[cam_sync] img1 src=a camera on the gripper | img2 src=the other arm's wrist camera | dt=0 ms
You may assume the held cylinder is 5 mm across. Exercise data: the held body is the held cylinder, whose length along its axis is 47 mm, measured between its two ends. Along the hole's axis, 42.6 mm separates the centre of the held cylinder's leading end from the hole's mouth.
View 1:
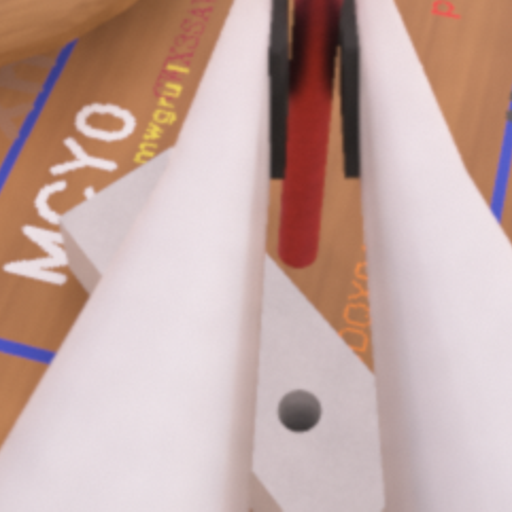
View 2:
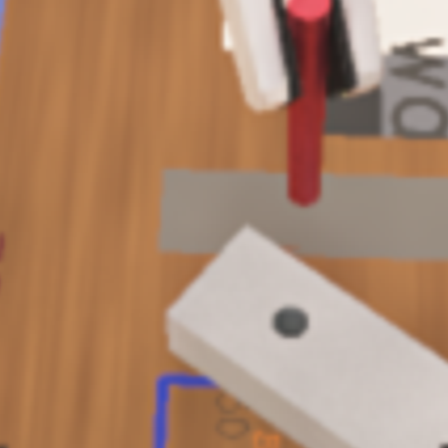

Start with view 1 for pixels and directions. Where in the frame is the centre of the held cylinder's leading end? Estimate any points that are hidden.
(297, 250)
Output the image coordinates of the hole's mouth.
(299, 410)
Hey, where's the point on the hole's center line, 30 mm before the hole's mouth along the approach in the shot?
(300, 304)
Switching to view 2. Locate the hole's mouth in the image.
(290, 322)
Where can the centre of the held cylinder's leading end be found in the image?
(304, 191)
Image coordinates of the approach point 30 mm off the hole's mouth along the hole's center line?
(297, 234)
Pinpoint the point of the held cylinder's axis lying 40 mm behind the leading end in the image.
(307, 35)
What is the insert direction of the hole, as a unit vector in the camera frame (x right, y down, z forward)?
[0.00, 0.44, 0.90]
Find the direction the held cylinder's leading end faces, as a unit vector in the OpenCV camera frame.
[0.03, 0.39, 0.92]
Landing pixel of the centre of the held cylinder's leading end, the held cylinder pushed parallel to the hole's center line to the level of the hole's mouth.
(292, 321)
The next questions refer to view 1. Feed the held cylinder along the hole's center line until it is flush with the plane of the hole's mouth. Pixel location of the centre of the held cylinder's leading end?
(296, 410)
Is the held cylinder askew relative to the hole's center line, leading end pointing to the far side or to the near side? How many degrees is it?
Near side, 2°
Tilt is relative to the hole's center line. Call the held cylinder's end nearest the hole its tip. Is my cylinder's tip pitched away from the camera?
No.
